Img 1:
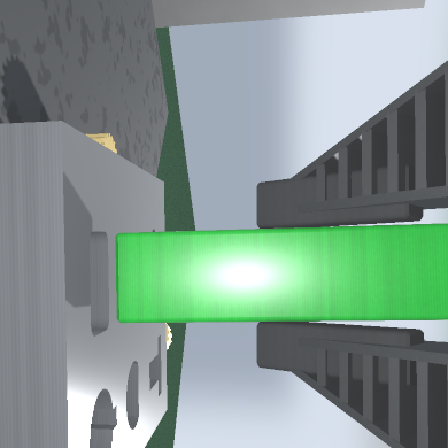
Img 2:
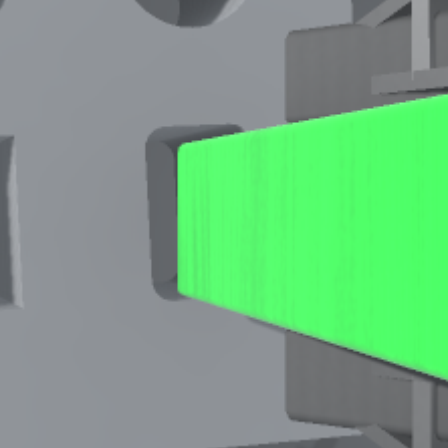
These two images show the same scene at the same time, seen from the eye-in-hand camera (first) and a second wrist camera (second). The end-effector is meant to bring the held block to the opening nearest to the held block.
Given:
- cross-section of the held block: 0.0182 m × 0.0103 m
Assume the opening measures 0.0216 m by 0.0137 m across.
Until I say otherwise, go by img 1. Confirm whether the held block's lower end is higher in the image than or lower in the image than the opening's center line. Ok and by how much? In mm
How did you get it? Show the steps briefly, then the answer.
Tip at [120, 277], opening at [99, 282]
Gap along the axis ≈ 4.7 mm
Pushed straight in, it lands at [99, 277]
Its miss has a component of 4.3 px toward the top of the picture
Scale that way ≈ 4.75 px/mm
Offset = 4.3 / 4.75 = 0.9 mm
Final answer: 0.9 mm higher
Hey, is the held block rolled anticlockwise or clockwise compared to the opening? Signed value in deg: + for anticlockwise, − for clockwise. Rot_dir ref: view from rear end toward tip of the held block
-3
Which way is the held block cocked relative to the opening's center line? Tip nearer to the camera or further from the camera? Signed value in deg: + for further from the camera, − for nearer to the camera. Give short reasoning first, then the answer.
If it were straight, the held block would be seen about 76° from end-on
It's seen about 78° from end-on
Its rear end leans 78 - 76 = 2° further from the camera, so its tip points nearer to the camera
Final answer: -2
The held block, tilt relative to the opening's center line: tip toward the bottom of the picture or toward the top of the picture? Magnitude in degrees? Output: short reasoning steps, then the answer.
Tip at [120, 277]
50 mm back along its center line: [368, 273]
If it were straight, that would be at [370, 277]
The difference has a component of 3.9 px toward the top of the picture
At about 5.09 px/mm, that's 3.9 / 5.09 = 0.8 mm
Its rear end leans asin(0.8 / 50) = 1° that way, so its tip points toward the bottom of the picture
Final answer: 1 degree down
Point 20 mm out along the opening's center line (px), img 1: [194, 282]
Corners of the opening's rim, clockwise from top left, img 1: [89, 230], [107, 231], [109, 328], [91, 338]
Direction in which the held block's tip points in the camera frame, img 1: [-0.99, 0.02, 0.13]
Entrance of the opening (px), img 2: [202, 212]
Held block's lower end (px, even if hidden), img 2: [218, 219]
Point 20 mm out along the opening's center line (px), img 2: [256, 211]
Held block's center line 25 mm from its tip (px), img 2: [286, 223]
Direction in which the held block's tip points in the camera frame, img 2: [-0.18, 0.00, 0.98]
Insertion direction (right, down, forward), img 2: [-0.21, 0.01, 0.98]
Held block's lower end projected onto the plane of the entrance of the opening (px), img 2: [206, 219]
